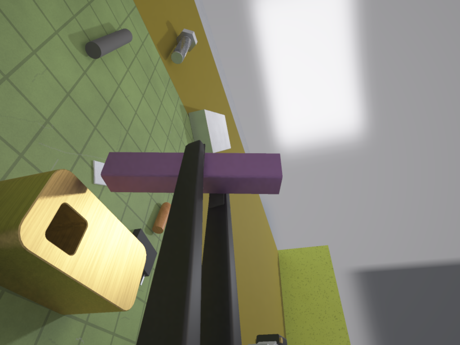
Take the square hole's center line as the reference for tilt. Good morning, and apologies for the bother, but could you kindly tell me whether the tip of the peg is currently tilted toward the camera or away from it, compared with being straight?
Toward
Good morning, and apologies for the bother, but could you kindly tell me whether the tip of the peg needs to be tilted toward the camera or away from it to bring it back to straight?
Away
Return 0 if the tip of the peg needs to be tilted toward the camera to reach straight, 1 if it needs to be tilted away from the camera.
1
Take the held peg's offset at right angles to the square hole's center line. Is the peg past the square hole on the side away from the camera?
Yes
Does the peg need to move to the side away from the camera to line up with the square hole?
No
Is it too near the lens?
No
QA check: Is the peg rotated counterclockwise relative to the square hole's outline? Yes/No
Yes
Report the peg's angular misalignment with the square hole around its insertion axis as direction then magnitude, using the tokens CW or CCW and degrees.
CCW 6
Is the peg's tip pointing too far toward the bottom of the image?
No
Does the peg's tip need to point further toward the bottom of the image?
Yes
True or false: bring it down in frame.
True
